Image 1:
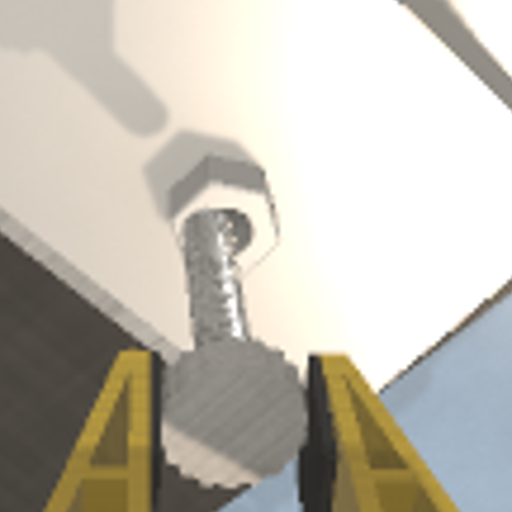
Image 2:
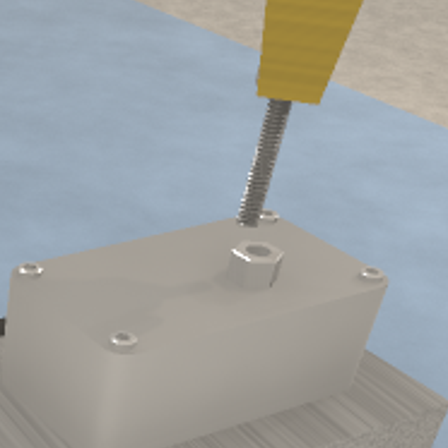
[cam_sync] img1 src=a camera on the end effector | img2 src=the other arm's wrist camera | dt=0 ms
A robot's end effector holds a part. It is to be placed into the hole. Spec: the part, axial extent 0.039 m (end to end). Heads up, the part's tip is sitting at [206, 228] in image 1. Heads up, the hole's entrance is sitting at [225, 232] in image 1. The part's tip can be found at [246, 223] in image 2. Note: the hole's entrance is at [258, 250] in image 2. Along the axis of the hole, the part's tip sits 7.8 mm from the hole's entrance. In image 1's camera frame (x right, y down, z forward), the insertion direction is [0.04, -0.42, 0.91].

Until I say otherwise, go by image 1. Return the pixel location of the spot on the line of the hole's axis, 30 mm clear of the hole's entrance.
[239, 368]

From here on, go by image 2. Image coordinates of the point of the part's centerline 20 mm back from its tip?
[268, 145]

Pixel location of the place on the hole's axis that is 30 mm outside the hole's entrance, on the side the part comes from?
[289, 136]

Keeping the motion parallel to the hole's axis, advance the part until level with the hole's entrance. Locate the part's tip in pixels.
[239, 251]

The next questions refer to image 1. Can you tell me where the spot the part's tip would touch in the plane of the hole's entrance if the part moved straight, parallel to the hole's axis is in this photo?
[203, 198]

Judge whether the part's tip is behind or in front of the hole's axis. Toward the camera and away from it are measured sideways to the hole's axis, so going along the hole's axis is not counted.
in front

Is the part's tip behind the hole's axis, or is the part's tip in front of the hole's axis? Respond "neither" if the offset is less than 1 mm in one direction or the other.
in front

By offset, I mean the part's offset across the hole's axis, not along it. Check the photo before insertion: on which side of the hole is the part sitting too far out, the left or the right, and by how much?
The left, 2.3 mm

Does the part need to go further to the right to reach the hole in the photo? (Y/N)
Y

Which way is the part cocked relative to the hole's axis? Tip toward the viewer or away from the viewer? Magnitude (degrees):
toward, 1°

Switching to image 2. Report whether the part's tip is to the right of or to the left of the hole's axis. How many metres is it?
left, 0.0047 m

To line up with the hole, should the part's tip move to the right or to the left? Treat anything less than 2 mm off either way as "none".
right
